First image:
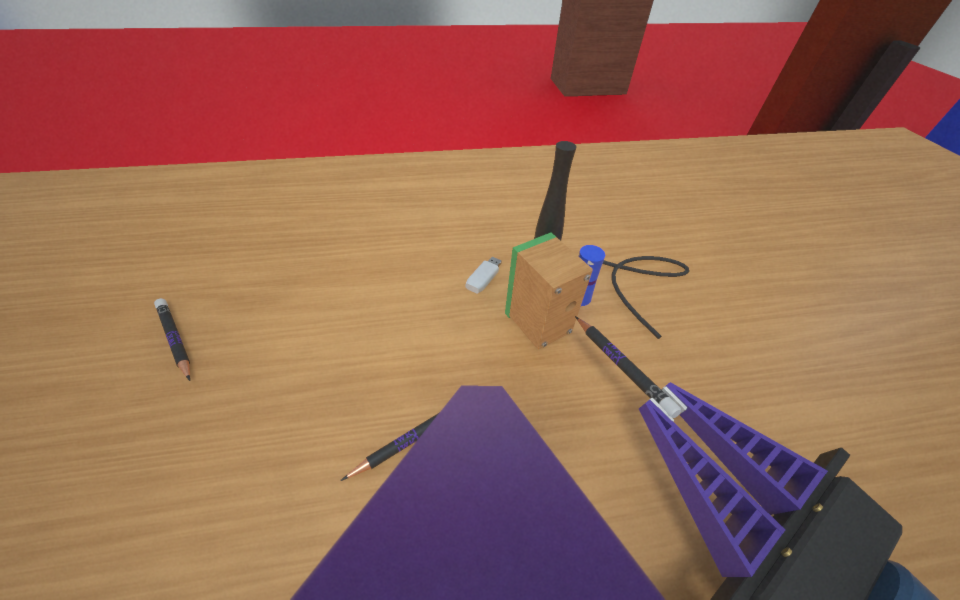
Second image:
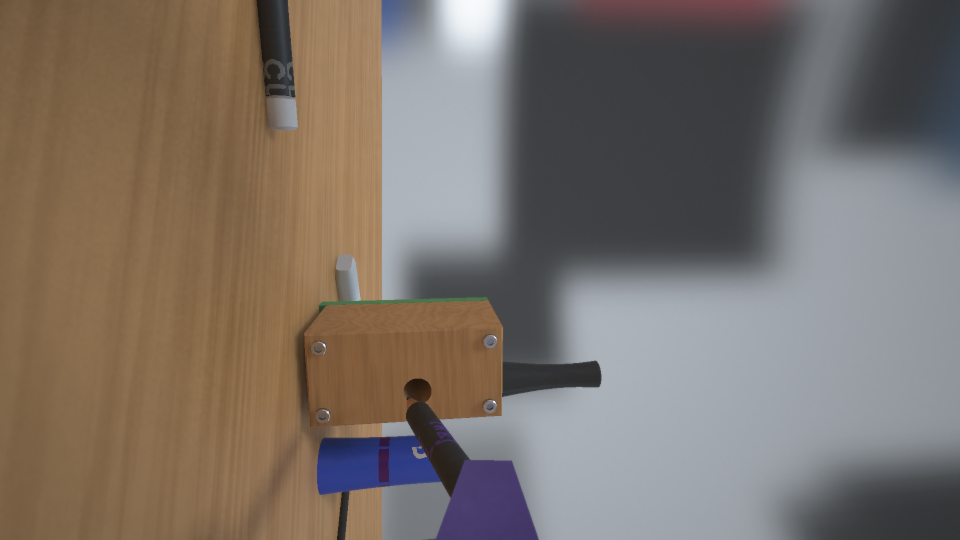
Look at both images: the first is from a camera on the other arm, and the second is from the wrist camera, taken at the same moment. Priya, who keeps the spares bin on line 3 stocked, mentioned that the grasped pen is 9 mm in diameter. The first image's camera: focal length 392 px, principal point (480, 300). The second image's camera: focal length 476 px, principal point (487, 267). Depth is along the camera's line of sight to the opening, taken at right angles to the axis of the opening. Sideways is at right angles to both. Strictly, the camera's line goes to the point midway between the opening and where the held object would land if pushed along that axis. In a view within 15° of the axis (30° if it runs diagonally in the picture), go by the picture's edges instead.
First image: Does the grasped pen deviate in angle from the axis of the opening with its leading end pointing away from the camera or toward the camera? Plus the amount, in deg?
Away, 15.0°
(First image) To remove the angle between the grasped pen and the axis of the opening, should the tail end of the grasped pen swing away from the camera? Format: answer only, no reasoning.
Yes
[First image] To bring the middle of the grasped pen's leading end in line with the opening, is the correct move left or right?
Right
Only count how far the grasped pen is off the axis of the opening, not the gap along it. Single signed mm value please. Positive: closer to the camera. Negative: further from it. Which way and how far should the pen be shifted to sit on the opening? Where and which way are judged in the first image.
2.2
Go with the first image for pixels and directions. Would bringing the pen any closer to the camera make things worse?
No
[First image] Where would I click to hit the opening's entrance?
(570, 306)
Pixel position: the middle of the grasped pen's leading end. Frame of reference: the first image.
(575, 316)
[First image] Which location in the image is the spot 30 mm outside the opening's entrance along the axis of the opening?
(596, 331)
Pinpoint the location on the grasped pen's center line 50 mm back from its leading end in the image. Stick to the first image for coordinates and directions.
(615, 355)
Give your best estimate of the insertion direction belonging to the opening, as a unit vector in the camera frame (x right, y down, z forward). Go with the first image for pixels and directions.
[-0.52, -0.64, 0.56]
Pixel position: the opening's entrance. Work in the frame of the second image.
(417, 391)
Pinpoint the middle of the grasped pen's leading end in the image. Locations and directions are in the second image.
(407, 398)
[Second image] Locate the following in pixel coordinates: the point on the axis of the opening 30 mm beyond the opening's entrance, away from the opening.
(416, 428)
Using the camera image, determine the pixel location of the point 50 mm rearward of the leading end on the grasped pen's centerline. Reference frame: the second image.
(440, 447)
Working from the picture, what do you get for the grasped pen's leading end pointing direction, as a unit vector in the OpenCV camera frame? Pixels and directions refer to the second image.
[-0.34, -0.03, 0.94]
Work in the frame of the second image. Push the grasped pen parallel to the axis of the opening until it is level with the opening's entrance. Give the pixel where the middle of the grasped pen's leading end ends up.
(408, 389)
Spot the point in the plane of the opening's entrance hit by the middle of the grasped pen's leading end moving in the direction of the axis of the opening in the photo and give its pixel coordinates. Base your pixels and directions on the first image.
(568, 309)
